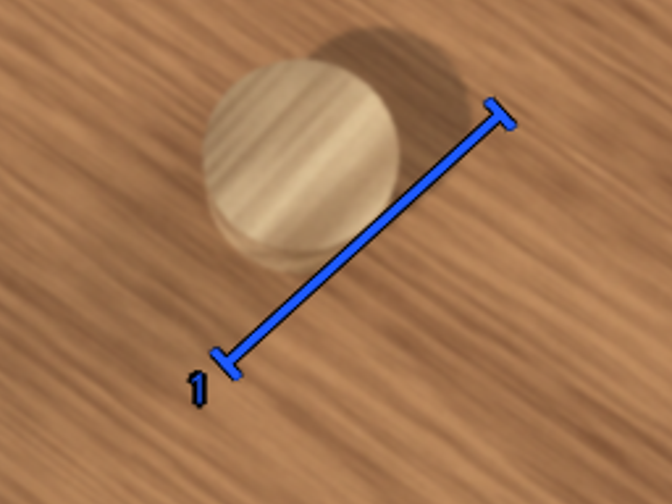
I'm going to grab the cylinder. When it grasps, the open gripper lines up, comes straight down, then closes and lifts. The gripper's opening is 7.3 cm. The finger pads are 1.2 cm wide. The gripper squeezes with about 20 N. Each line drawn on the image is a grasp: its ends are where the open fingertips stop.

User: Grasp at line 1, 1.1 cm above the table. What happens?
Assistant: It slips out as the fingers close.
